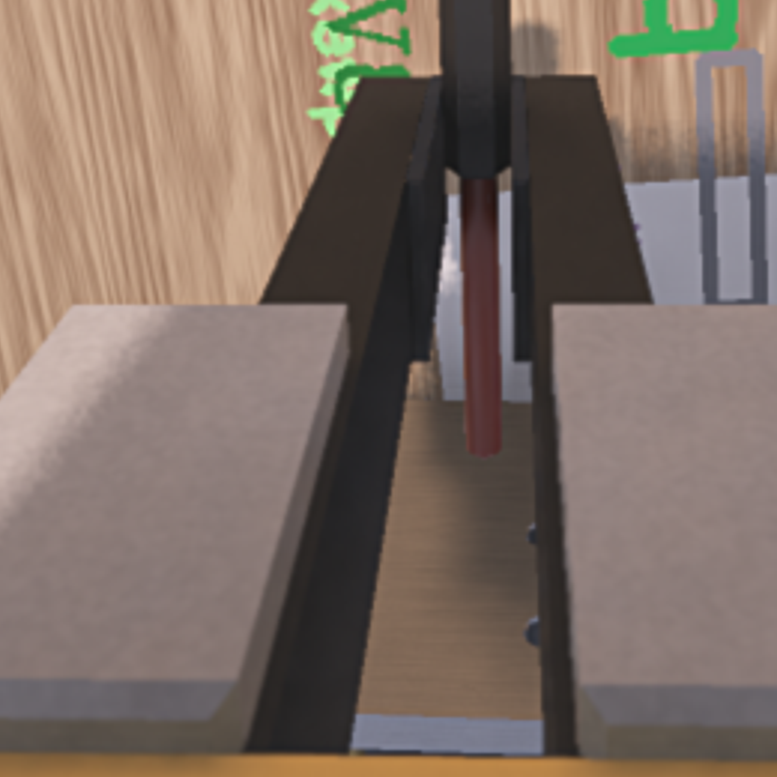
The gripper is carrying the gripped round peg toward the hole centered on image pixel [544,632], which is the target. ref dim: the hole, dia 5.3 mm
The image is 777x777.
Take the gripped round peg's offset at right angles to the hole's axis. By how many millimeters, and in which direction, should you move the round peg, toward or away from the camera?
4.0 mm toward the camera

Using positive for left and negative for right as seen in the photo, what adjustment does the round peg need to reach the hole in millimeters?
-8.1 mm

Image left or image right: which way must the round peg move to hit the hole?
Image right

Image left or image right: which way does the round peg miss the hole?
Image left
